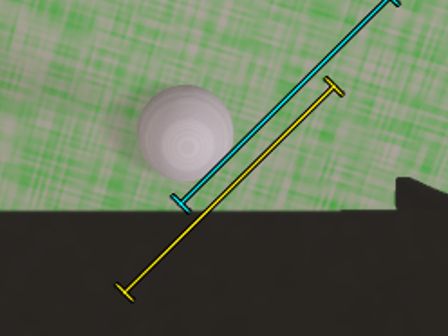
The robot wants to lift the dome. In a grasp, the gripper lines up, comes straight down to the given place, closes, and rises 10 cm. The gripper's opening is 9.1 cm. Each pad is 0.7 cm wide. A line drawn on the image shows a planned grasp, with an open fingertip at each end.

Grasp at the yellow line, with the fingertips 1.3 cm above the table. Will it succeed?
No
